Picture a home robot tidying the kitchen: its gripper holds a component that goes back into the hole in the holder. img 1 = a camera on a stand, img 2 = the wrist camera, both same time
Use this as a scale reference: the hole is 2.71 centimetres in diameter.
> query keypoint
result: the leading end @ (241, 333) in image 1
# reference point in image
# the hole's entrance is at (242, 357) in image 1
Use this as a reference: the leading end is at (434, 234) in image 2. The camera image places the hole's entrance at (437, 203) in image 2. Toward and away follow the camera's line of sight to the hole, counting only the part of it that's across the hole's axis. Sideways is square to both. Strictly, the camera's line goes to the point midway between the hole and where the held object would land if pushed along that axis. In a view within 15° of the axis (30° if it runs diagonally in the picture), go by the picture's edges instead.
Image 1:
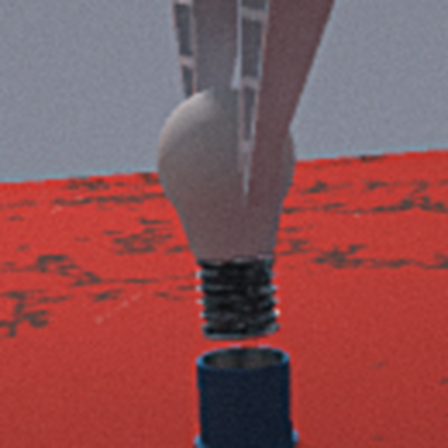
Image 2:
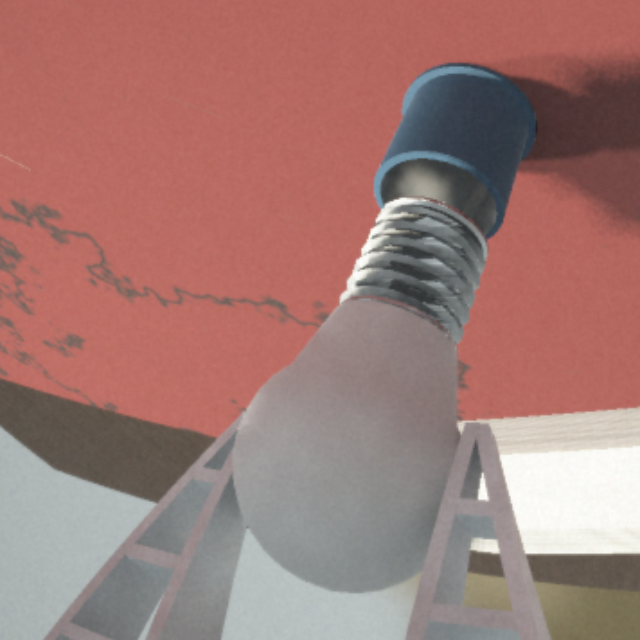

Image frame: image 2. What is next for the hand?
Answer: Tilt the component's tail end 2.8° right and 3.2° closer to the camera, pivoting on its leading end. Shift the component 1.5 mm left. Then guide it straight in.
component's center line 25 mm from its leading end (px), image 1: (234, 254)
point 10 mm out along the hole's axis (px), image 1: (241, 327)
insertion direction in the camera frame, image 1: [0.05, 0.91, 0.42]
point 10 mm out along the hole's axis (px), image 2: (425, 238)
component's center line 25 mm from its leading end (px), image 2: (395, 334)
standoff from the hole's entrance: 8.3 mm
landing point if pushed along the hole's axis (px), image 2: (443, 205)
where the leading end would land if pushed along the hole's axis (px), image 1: (242, 359)
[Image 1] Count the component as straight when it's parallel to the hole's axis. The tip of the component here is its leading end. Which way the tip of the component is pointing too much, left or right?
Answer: It points too much to the right.
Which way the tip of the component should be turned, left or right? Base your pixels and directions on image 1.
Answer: It should be turned to the left.
